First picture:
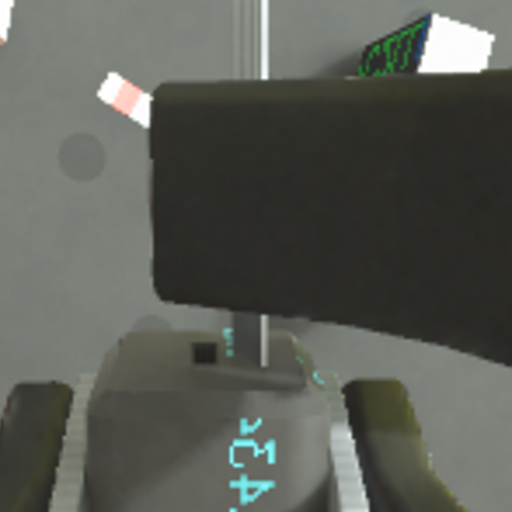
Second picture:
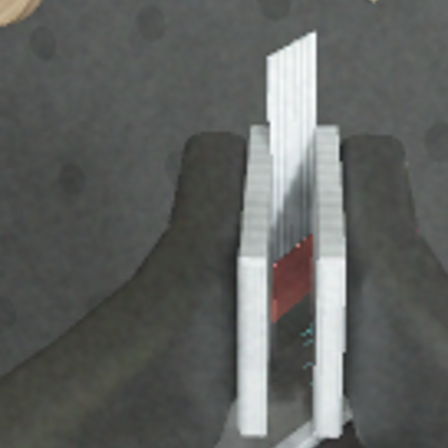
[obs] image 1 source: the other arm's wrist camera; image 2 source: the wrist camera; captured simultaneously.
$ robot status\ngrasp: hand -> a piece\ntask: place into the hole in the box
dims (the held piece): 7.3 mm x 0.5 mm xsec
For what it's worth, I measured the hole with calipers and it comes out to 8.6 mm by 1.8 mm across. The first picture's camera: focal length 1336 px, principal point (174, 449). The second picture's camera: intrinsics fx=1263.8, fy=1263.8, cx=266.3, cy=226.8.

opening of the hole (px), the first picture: (204, 353)
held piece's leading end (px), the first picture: (248, 357)
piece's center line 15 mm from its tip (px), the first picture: (248, 162)
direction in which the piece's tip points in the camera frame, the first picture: [0.01, 0.96, 0.27]
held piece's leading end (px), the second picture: (292, 339)
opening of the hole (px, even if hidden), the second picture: (287, 317)
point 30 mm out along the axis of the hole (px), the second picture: (288, 22)
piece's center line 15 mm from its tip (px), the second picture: (293, 198)
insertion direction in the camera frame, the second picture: [0.01, 0.88, 0.47]
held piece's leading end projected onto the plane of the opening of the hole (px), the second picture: (292, 340)
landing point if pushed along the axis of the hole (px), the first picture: (248, 359)
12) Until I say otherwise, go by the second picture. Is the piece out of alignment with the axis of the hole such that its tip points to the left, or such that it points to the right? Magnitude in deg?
0°
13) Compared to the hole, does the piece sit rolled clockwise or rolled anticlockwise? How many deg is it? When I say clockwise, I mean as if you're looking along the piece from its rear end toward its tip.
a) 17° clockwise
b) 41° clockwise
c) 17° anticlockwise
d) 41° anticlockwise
c
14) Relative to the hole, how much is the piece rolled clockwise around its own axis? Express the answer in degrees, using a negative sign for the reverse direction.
-17
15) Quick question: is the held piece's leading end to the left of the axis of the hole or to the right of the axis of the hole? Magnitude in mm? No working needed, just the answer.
0 mm
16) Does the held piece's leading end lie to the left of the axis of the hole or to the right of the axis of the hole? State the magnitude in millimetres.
0 mm
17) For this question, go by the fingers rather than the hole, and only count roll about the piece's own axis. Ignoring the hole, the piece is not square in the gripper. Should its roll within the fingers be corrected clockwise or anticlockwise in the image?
Anticlockwise
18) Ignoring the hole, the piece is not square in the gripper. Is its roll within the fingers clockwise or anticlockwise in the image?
Clockwise
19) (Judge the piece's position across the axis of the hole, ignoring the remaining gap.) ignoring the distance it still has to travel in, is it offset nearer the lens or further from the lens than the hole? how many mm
nearer the lens, 4 mm
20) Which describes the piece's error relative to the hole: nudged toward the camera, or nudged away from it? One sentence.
It's nudged toward the camera.
